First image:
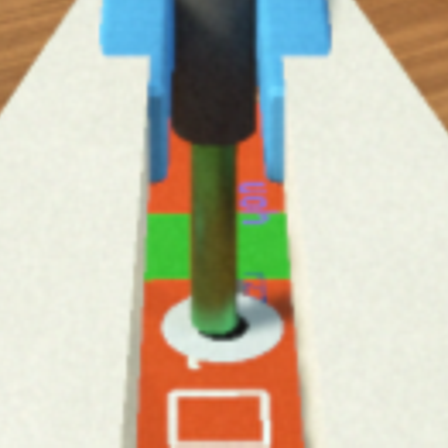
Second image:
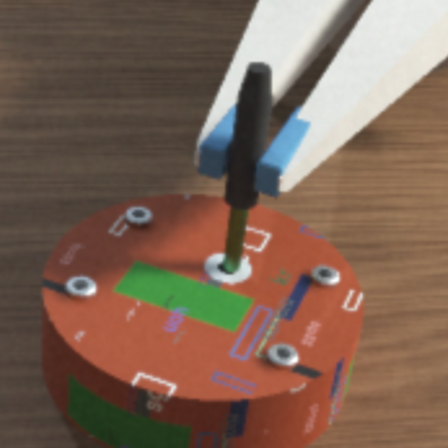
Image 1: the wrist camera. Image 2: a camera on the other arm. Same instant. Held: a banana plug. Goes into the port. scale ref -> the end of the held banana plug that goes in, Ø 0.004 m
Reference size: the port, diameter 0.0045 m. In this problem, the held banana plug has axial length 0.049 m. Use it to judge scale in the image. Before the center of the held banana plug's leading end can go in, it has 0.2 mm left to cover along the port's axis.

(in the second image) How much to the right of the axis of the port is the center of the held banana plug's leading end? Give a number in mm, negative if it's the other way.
0.7
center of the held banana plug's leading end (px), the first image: (214, 326)
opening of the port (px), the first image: (222, 326)
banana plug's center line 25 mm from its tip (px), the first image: (214, 46)
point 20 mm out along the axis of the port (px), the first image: (223, 105)
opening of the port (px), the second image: (227, 267)
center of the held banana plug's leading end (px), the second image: (231, 268)
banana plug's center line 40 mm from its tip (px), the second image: (253, 108)
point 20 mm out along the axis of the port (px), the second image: (238, 192)
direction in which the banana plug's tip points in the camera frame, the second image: [-0.12, 0.81, 0.58]
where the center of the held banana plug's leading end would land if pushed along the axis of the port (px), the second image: (231, 268)
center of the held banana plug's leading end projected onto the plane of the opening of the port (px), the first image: (214, 327)
